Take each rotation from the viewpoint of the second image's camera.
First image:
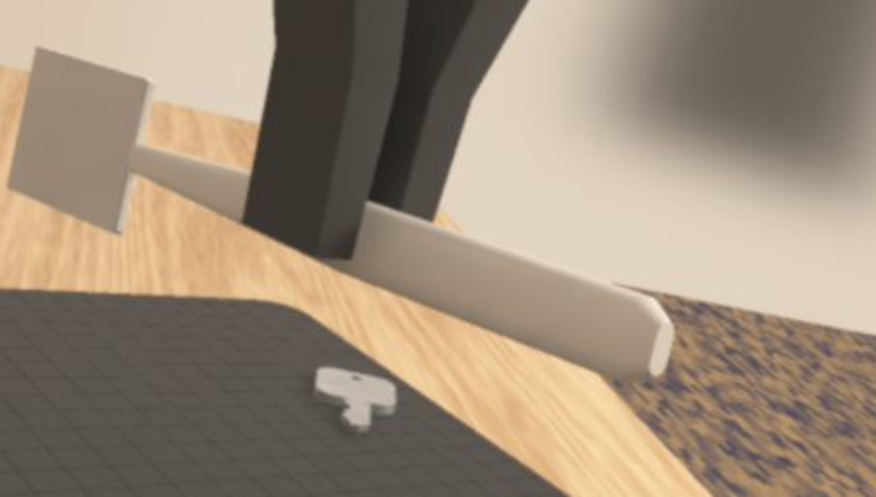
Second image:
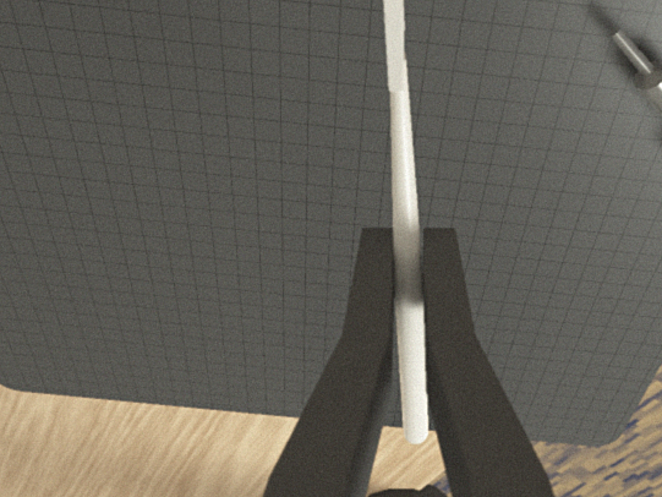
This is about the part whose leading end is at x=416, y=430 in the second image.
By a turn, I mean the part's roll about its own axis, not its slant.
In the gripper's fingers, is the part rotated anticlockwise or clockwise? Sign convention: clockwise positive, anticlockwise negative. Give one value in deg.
0
